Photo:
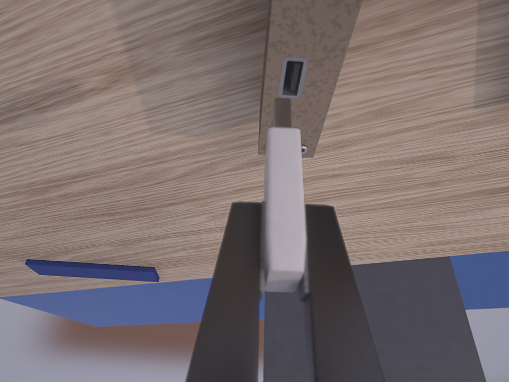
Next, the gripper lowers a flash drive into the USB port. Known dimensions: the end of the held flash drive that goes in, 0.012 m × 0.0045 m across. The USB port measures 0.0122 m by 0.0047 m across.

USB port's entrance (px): (292, 79)
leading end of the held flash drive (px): (280, 114)
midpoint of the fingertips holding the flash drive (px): (281, 209)
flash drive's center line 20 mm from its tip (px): (281, 176)
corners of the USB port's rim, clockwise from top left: (287, 60), (304, 61), (297, 95), (281, 94)
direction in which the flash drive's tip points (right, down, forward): [0.03, -0.85, 0.52]
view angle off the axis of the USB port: 39 degrees
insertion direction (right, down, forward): [0.04, -0.84, 0.54]
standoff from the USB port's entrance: 15.1 mm
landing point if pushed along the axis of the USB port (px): (279, 77)
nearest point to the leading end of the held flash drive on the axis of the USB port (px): (293, 116)
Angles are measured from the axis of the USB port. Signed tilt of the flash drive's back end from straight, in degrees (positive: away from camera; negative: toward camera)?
+2°
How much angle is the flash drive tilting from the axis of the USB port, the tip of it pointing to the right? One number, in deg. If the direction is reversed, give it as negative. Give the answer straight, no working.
0
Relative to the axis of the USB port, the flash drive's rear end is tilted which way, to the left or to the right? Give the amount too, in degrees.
0 degrees
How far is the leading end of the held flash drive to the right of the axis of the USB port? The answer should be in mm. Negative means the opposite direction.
-3.6
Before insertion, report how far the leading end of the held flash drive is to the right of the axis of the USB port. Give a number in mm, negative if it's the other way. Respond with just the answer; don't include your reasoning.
-3.6
